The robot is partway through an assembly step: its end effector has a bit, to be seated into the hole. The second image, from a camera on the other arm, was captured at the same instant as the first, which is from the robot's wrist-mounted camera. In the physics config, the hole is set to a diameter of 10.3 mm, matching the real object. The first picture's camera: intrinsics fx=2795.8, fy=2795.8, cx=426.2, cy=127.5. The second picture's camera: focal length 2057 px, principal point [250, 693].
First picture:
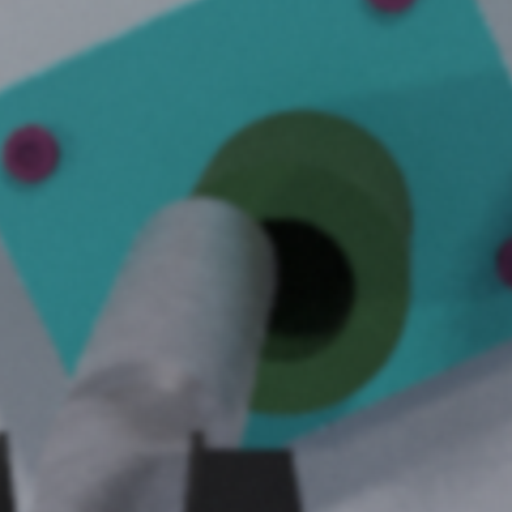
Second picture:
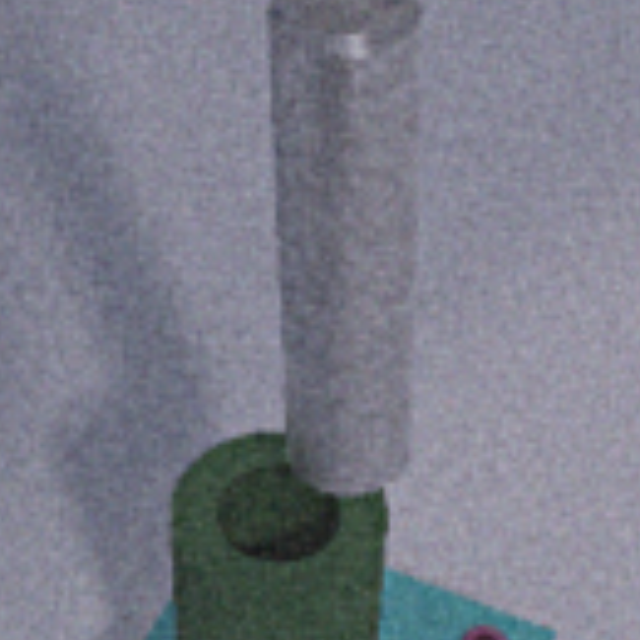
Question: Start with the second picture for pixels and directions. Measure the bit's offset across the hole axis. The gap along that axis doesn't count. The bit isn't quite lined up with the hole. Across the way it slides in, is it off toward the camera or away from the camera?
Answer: away
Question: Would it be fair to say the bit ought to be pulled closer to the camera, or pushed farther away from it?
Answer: pulled
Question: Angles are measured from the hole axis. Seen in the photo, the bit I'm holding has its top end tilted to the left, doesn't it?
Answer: Yes
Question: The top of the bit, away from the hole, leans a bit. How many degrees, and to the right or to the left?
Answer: 3° to the left
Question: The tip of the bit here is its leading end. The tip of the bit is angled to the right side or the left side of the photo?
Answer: It is angled to the right side.
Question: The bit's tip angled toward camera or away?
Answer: toward
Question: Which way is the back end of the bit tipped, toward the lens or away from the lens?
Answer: Away from the lens
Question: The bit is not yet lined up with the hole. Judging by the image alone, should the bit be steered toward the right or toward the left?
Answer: Toward the left
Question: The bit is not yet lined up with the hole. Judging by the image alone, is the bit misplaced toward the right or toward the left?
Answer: Toward the right
